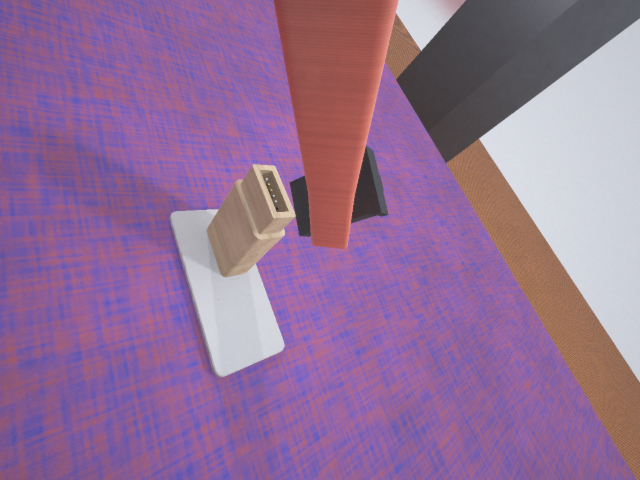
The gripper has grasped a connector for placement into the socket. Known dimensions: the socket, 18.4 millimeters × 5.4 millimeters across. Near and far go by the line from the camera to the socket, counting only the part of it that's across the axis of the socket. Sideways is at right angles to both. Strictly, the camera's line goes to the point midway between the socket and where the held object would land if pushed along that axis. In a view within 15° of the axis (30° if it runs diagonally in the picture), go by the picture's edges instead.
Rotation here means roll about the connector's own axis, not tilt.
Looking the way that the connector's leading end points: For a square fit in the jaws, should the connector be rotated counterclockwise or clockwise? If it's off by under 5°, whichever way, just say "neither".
clockwise
